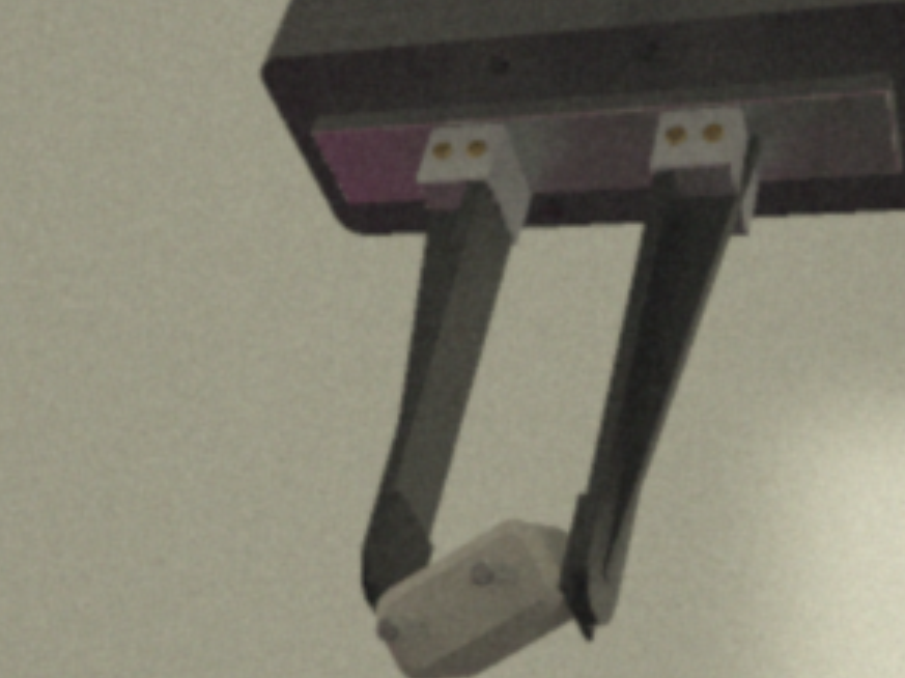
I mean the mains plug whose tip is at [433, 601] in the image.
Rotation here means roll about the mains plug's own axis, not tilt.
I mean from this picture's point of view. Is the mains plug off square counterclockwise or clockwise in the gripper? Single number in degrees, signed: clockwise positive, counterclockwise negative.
-31
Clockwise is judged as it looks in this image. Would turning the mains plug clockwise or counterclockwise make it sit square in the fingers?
Clockwise
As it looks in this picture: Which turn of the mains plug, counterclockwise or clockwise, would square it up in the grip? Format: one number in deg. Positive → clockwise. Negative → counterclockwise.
31
